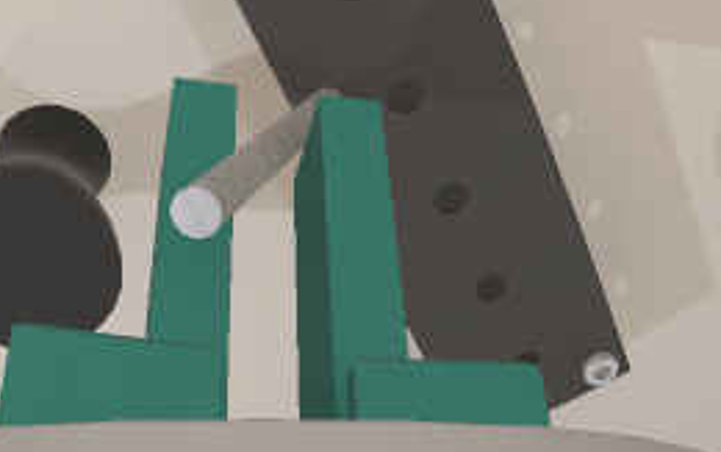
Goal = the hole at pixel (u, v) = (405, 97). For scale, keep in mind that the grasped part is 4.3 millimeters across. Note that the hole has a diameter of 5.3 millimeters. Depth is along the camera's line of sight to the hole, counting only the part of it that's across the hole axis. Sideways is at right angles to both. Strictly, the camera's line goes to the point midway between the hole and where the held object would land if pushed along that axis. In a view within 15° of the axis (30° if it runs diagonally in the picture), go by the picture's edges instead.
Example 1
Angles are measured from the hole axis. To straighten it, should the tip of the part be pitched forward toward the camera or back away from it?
The tip should be pitched forward toward the camera.
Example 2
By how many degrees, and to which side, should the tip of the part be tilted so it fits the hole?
10° to the left
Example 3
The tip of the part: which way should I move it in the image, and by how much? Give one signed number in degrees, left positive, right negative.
10°
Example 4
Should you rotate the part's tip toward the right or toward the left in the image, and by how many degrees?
Toward the left, 10°
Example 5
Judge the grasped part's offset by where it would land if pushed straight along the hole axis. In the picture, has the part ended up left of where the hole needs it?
Yes
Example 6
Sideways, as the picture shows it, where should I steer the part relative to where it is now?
Further right
